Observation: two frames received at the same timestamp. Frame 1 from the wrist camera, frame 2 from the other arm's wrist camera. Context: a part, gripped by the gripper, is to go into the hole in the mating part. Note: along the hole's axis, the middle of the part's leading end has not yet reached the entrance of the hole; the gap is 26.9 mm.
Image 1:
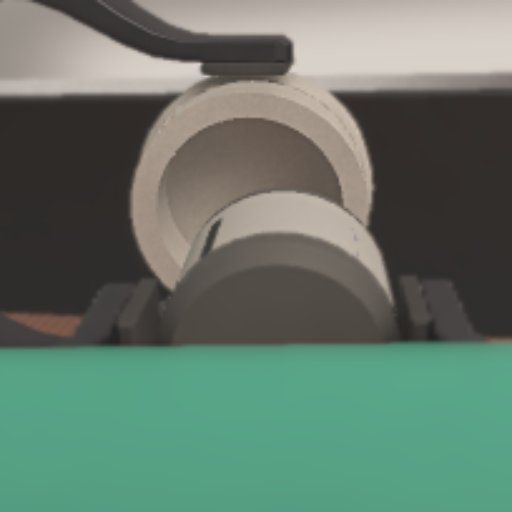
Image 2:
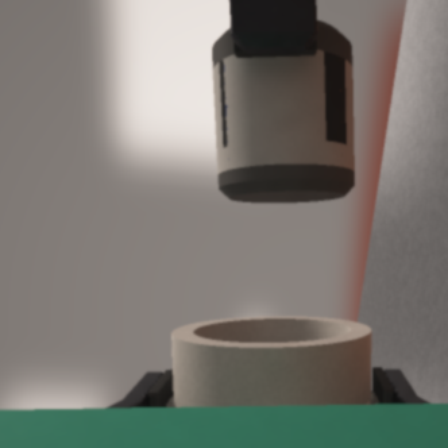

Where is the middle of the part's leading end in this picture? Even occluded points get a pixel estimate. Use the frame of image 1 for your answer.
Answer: (285, 281)
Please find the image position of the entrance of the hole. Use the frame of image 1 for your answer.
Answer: (250, 210)
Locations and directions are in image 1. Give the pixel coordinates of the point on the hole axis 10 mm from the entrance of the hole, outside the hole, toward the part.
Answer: (246, 226)
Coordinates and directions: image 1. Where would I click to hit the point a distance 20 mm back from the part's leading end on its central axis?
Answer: (281, 332)
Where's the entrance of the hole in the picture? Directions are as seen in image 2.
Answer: (272, 328)
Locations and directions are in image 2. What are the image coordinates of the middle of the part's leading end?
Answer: (287, 197)
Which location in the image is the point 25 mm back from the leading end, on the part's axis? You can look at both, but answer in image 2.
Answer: (283, 73)
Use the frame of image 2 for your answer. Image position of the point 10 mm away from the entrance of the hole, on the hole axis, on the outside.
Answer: (272, 279)
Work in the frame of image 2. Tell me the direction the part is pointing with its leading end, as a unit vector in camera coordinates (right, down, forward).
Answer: [0.03, 0.99, 0.12]
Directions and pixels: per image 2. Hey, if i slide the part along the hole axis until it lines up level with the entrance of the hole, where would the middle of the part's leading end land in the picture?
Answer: (288, 324)
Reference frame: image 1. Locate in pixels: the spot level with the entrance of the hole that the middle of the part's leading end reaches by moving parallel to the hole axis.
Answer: (289, 227)
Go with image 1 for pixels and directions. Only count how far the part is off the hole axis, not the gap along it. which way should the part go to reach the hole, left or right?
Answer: left
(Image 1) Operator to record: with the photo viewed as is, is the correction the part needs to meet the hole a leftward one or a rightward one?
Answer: Leftward
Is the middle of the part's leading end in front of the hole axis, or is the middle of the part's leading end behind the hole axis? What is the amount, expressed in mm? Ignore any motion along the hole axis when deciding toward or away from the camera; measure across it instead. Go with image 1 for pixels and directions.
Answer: Behind, 2 mm
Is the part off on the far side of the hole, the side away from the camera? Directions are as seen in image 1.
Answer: Yes
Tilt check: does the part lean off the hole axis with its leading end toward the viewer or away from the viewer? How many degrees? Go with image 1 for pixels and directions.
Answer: Away, 1°
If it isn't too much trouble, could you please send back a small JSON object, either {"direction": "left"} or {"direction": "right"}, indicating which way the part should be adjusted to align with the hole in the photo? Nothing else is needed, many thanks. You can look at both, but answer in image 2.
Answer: {"direction": "left"}
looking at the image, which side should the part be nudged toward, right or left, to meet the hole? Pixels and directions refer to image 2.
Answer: left
